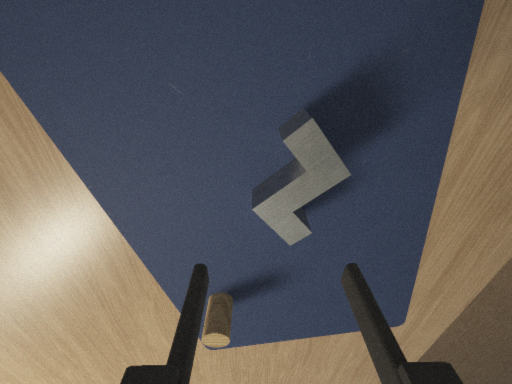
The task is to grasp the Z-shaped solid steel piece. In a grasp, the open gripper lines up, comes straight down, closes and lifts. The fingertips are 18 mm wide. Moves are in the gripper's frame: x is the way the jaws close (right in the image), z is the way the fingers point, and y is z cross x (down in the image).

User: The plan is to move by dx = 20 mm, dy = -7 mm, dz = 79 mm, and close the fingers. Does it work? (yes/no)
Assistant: yes

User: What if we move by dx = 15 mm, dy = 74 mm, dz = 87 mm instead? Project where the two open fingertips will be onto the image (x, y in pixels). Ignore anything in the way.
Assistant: (242, 250) and (312, 250)

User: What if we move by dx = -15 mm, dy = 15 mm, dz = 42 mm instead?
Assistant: (200, 240) and (299, 240)

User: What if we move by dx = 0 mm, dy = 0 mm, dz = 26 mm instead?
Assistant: (215, 240) and (328, 240)

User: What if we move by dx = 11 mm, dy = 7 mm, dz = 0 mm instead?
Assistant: (229, 282) and (358, 281)
